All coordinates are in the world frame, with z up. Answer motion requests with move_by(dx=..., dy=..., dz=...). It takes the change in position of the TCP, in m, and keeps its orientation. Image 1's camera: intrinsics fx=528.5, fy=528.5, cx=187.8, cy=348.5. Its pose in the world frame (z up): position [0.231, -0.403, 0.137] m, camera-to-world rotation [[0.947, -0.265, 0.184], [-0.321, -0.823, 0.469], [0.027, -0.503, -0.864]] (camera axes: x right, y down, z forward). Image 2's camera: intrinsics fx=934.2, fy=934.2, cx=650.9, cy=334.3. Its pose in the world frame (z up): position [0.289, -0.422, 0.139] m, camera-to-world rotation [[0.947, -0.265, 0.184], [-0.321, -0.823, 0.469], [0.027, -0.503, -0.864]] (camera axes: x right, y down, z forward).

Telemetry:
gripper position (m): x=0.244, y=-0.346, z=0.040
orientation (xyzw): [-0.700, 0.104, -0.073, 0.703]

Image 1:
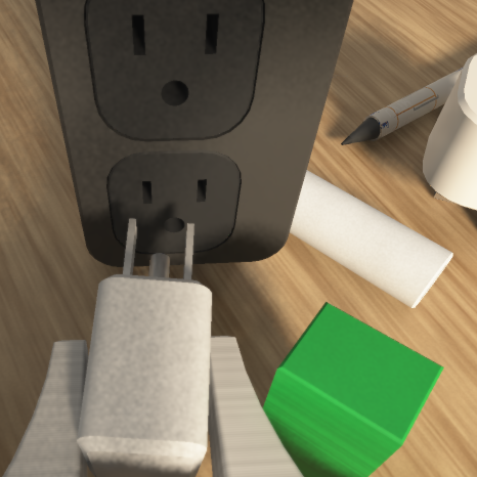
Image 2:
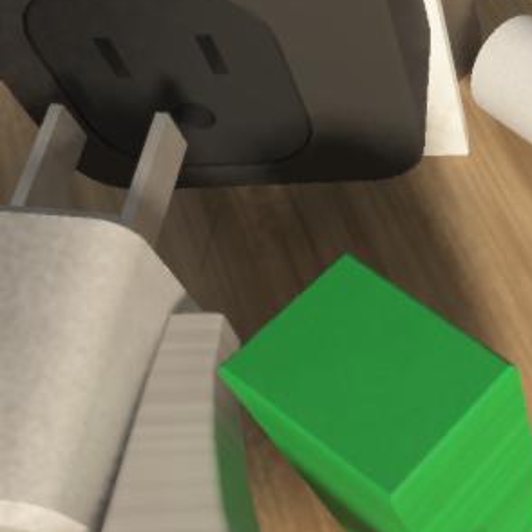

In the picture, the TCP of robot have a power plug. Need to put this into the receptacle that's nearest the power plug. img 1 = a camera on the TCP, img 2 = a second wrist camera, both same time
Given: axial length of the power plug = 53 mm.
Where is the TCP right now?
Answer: x=0.244, y=-0.346, z=0.040
